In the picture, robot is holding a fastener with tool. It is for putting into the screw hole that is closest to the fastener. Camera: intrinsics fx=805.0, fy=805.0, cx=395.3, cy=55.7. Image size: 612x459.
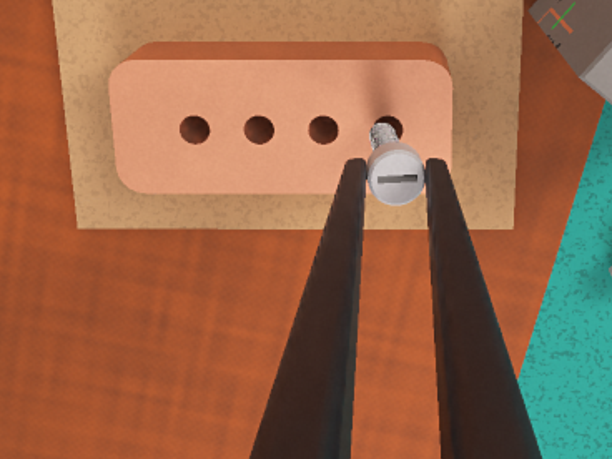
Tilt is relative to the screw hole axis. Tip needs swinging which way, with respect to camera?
Toward the camera.
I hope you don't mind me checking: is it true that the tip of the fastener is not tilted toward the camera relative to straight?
Yes
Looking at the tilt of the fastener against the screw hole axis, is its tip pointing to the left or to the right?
left
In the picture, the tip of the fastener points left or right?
left
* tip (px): [381, 134]
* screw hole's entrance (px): [387, 130]
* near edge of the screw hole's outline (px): [388, 115]
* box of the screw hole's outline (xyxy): [372, 115, 403, 144]
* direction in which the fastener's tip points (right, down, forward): [-0.13, -0.22, 0.97]
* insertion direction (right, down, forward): [0.00, -0.26, 0.97]
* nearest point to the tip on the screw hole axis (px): [387, 135]
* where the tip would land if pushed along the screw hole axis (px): [382, 129]
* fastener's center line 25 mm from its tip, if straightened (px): [379, 180]
